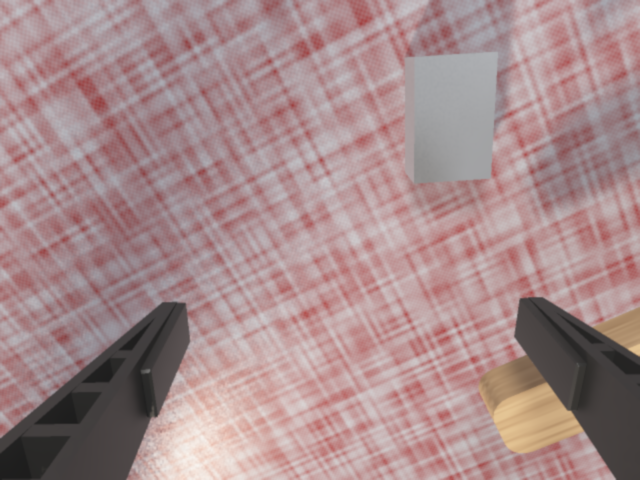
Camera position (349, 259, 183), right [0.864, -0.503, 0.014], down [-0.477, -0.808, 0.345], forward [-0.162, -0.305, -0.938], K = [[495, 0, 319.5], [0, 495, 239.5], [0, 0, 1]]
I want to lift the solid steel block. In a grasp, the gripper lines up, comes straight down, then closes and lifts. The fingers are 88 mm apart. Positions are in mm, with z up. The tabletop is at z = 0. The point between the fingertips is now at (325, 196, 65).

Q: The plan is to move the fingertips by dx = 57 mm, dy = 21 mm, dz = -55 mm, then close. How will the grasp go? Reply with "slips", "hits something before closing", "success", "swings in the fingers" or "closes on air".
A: success

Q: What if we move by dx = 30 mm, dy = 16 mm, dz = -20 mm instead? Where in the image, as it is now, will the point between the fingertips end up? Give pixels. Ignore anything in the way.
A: (412, 196)
